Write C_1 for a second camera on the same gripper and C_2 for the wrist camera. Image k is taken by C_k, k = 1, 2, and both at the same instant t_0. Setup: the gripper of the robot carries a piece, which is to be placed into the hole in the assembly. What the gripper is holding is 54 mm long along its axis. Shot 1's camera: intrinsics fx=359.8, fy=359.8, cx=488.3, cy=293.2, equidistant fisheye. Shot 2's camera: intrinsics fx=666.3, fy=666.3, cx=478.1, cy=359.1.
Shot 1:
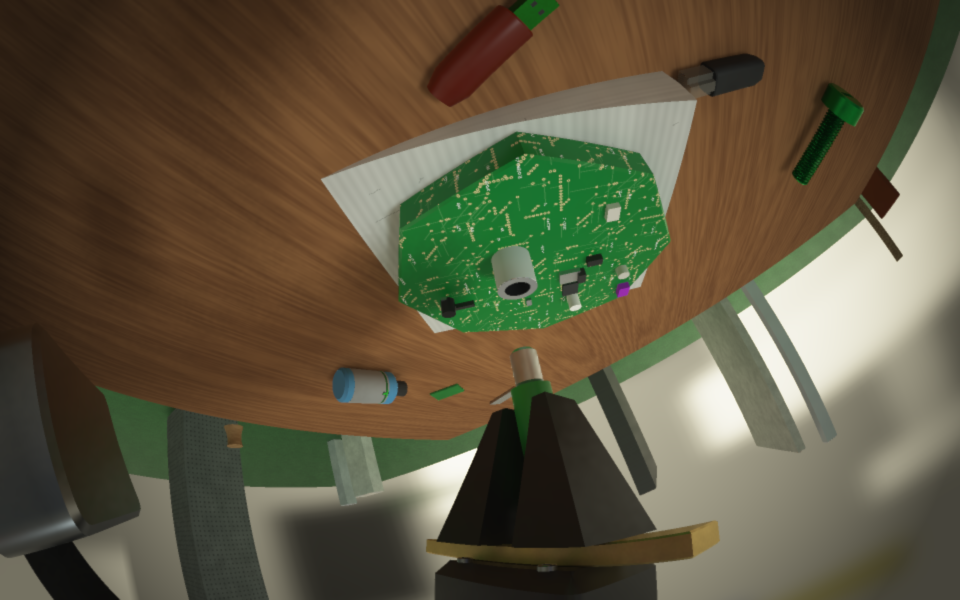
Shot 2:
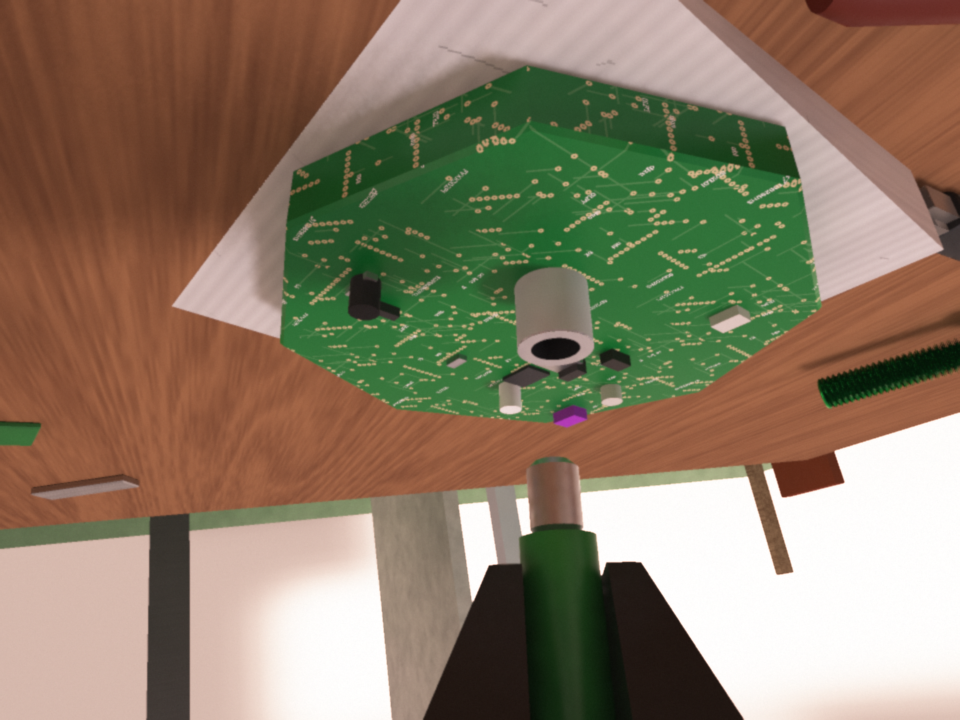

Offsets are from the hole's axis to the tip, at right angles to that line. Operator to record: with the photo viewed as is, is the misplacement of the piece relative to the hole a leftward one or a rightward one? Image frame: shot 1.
Leftward
